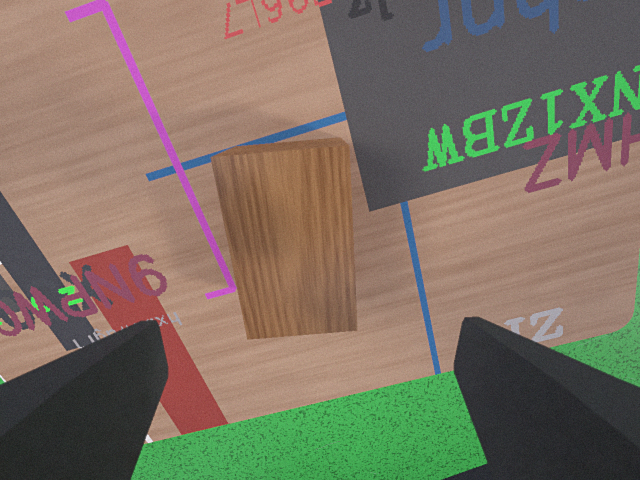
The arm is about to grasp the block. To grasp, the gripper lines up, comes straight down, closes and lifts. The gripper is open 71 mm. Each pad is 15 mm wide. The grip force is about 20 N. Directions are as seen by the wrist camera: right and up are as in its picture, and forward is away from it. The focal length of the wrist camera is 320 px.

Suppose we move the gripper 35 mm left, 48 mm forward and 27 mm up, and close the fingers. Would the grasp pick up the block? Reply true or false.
false
